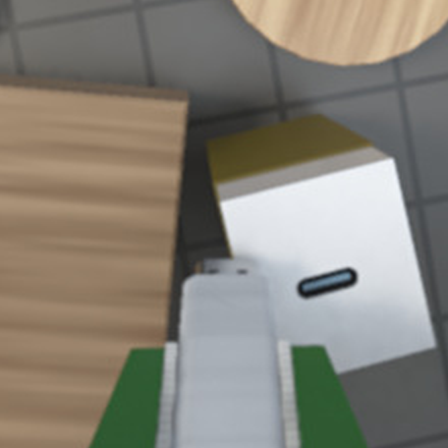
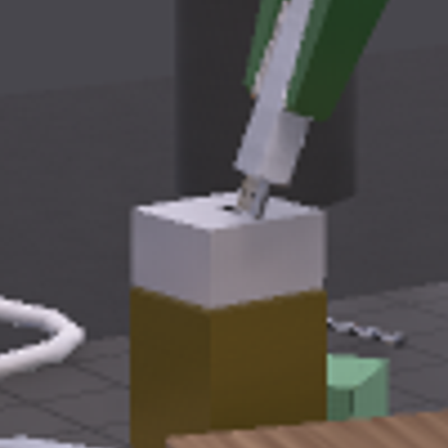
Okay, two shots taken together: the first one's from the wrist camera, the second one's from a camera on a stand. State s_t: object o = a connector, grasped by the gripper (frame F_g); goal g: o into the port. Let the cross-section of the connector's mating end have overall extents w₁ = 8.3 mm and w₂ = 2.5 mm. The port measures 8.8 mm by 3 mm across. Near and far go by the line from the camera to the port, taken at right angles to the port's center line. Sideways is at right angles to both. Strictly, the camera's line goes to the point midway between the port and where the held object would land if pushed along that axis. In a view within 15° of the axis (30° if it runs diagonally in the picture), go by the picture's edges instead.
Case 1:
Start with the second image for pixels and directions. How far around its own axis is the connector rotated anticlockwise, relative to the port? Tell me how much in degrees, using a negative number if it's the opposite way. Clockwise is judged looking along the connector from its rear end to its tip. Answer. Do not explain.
-13

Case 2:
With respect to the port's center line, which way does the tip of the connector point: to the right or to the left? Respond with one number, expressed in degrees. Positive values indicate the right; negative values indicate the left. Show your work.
Tip at (248, 213)
10 mm back along its center line: (265, 162)
If it were straight, that would be at (248, 160)
The difference has a component of 17.7 px to the right
At about 5.48 px/mm, that's 17.7 / 5.48 = 3.2 mm
Its rear end leans asin(3.2 / 10) = 19° that way, so its tip points to the left
So: -19

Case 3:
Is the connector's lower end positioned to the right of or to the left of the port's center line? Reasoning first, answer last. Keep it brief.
Tip at (248, 213), port at (233, 209)
Gap along the axis ≈ 2.2 mm
Pushed straight in, it lands at (248, 225)
Its miss has a component of 14.7 px to the right
Scale that way ≈ 5.39 px/mm
Offset = 14.7 / 5.39 = 2.7 mm
So: right

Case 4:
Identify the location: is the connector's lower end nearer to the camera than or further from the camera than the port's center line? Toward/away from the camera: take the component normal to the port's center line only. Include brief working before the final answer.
The second image: tip at (248, 213), port at (233, 209)
The first image: tip at (228, 266), port at (327, 283)
Let g be the gap along the axis, d the offset away from the second image's camera, and s the offset to the right in the second image
s ≈ 2.7 mm
In the second image it looks -0.8 mm out along the axis: 0.98 g + 0.21 d = -0.8
In the first image it looks -8.4 mm out along the axis: 0.29 g + 0.77 d + 0.56 s = -8.4
Solving: g = 2.1 mm, d = -13.7 mm
So: nearer

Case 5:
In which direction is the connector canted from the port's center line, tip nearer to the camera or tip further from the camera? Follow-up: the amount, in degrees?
nearer, 6 degrees

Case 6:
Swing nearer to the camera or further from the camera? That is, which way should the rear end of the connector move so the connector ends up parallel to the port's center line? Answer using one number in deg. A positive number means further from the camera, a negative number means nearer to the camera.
-6
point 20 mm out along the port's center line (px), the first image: (353, 327)
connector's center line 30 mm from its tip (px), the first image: (228, 429)
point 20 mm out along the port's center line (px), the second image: (233, 104)
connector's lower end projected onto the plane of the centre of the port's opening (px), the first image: (227, 262)

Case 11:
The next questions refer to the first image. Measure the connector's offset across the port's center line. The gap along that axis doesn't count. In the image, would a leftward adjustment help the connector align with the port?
No

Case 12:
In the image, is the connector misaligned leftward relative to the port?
Yes
